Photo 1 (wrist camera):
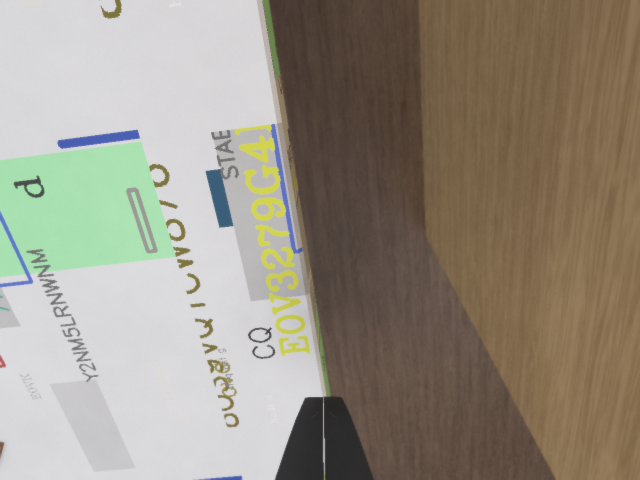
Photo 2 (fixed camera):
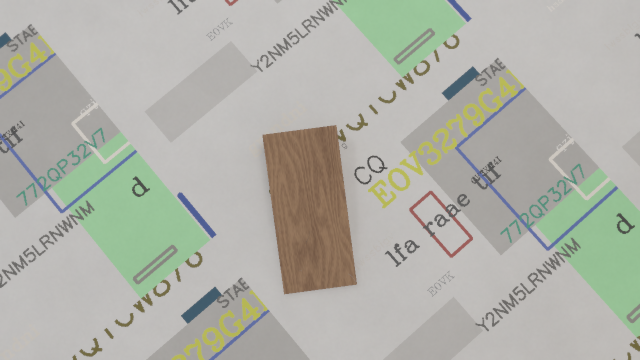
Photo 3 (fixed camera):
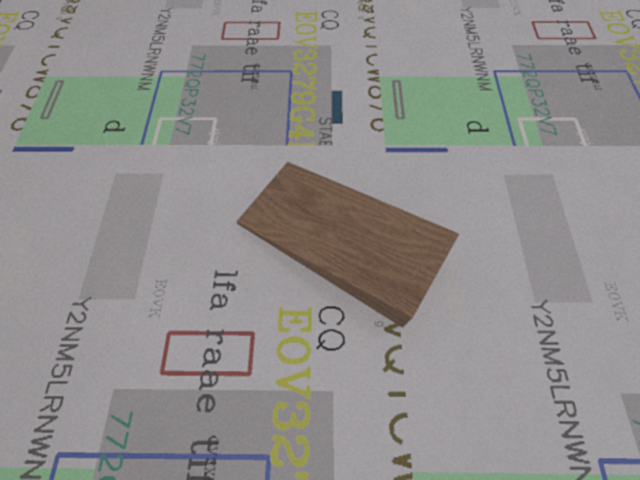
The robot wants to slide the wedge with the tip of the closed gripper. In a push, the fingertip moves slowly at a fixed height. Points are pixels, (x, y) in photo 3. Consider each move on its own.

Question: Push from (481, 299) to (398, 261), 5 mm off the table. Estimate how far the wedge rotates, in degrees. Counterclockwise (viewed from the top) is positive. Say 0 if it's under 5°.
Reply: 0

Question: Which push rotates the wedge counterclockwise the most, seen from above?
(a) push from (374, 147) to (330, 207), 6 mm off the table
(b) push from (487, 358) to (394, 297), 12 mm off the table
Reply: (a)

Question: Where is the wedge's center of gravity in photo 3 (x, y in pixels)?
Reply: (361, 244)

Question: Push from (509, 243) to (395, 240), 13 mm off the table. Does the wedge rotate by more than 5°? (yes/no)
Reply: no
